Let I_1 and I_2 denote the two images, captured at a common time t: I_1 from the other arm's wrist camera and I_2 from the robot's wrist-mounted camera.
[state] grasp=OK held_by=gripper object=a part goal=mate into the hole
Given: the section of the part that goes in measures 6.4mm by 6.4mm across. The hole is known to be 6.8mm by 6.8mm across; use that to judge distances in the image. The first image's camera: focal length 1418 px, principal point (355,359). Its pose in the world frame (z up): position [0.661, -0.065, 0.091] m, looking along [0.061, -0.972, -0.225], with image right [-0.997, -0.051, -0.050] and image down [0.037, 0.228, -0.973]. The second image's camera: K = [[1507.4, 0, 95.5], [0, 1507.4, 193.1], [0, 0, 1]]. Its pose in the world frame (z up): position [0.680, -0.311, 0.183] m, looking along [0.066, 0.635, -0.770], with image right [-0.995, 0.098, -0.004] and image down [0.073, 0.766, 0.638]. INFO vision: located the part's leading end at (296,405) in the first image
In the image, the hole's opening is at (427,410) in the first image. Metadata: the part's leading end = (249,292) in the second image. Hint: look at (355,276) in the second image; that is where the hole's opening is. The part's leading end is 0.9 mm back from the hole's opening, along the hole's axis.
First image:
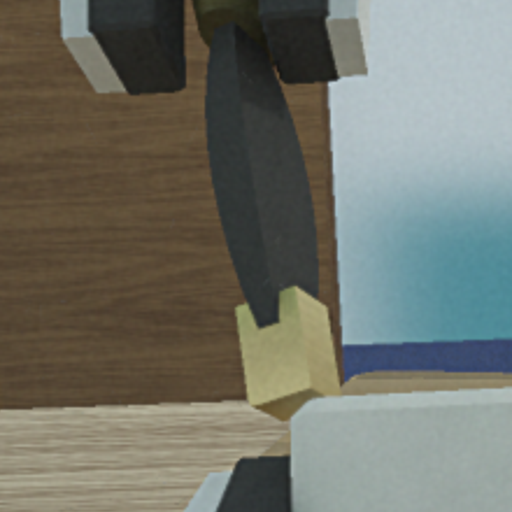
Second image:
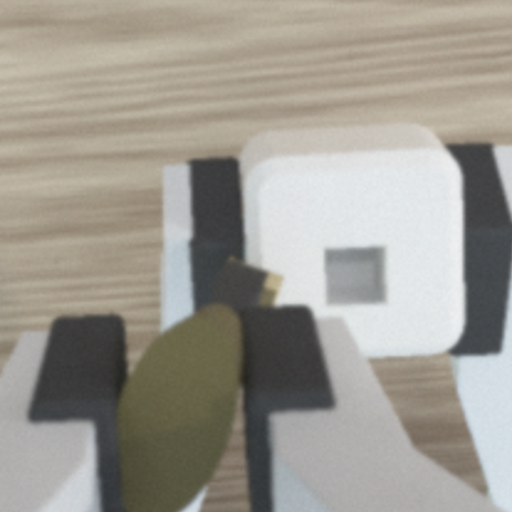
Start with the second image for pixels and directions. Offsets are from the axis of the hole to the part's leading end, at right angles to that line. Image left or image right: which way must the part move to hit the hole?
Image right
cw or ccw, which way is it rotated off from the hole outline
cw
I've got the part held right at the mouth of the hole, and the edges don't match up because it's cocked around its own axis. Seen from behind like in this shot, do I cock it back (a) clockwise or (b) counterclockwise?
b
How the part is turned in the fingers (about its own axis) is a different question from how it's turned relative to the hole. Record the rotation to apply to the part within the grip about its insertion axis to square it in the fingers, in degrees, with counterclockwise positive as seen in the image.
+20.8°
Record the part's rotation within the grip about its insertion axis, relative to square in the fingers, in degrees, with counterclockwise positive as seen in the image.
-20.8°
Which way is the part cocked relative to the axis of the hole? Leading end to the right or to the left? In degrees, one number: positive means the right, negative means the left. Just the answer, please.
+6.1
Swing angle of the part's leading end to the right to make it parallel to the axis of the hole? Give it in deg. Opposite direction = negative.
-6.1
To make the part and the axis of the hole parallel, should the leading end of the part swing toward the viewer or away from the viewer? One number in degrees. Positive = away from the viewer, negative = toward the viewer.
-9.3
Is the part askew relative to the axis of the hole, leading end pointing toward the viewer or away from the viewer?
Away
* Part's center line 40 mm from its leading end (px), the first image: (241,43)
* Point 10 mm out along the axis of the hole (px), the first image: (422,306)
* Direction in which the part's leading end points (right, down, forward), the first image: [0.16, 0.92, -0.36]
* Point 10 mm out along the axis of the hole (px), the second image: (365,304)
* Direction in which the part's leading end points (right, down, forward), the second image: [0.20, -0.11, 0.97]
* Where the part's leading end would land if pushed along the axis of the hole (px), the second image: (248,290)
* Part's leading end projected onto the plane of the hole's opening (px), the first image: (296,415)
